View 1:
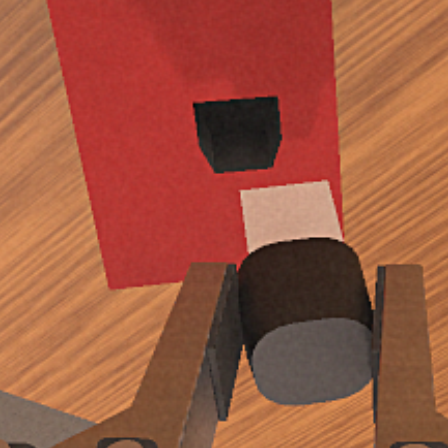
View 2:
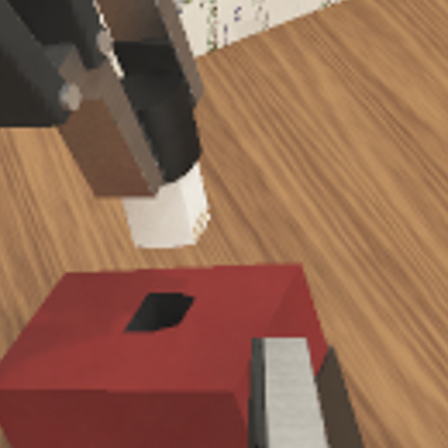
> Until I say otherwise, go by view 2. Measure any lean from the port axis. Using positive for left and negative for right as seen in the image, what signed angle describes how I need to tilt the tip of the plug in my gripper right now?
-6°
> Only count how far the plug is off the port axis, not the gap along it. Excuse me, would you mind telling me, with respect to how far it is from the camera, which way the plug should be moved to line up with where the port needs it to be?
Nearer the camera
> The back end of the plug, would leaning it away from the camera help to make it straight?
Yes
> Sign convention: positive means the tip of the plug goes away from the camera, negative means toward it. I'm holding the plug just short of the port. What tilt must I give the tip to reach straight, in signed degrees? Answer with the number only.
-4
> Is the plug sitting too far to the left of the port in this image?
No
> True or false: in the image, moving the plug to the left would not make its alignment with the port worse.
True
